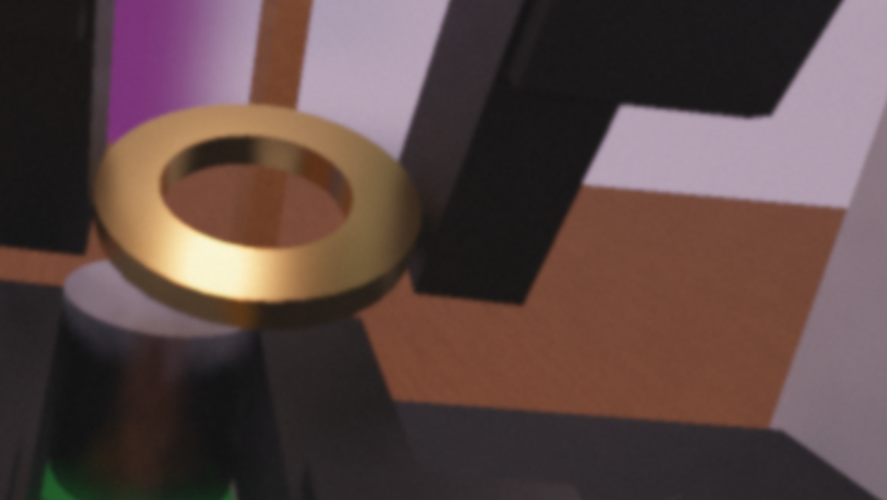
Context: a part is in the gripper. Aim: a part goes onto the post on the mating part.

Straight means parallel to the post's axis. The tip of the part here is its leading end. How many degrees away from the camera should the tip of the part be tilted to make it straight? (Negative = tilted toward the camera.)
-22°

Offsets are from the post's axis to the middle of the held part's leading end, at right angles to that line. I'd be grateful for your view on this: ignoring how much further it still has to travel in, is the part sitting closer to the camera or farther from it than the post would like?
farther

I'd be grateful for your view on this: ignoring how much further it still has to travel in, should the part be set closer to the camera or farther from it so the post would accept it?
closer

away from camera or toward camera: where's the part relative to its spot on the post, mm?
away from camera, 10.0 mm

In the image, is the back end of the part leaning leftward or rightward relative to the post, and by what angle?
Leftward, 3°

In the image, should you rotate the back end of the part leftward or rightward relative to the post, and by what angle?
Rightward, 3°

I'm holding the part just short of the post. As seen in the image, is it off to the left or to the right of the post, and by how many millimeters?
To the right, 8.6 mm

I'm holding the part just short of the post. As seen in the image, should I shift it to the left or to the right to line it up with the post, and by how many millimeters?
To the left, 8.6 mm
